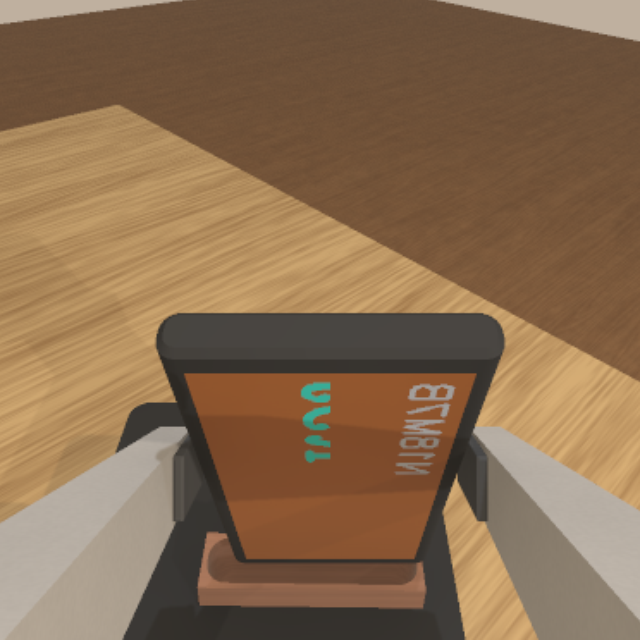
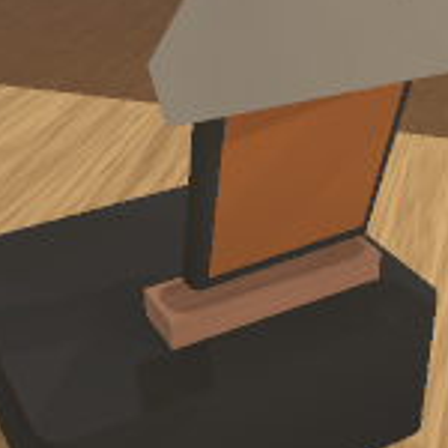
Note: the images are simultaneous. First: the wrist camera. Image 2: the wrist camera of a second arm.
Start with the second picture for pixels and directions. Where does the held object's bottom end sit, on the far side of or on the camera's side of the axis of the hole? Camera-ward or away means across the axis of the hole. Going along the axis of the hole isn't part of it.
Far side

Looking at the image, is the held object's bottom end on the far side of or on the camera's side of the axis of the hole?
Far side

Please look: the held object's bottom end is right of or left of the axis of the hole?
Right

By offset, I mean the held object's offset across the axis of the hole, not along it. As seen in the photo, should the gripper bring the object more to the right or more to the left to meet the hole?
It should bring it more to the left.

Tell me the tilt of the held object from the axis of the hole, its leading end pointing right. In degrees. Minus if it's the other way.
-7

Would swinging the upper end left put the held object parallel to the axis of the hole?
Yes

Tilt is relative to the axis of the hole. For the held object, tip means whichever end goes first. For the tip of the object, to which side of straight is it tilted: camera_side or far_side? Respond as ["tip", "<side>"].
["tip", "far_side"]

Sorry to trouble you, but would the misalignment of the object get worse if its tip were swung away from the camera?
Yes

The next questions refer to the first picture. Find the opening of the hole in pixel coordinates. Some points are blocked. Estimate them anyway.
(312, 560)

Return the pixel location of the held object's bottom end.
(330, 548)

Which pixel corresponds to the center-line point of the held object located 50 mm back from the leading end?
(330, 473)

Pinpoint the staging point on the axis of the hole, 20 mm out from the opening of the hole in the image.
(314, 511)

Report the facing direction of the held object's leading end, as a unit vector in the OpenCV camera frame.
[0.00, 0.68, 0.74]

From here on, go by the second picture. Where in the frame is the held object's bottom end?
(277, 253)

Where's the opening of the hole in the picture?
(265, 270)

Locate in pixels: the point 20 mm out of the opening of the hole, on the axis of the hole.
(265, 197)

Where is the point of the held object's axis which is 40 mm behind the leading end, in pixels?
(302, 128)

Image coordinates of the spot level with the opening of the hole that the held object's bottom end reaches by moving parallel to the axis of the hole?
(277, 260)

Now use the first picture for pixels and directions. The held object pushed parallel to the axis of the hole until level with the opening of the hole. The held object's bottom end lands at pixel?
(330, 553)
